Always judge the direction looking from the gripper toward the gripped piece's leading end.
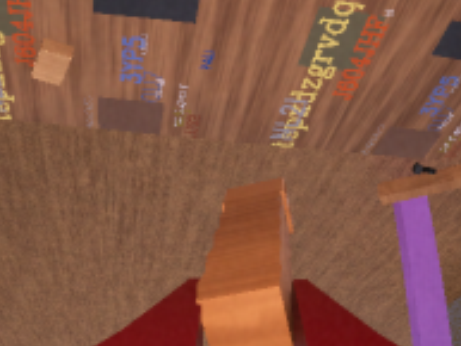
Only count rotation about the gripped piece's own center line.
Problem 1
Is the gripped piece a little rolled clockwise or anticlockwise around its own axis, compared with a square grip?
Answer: anticlockwise

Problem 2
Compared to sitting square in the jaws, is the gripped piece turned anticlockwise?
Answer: yes
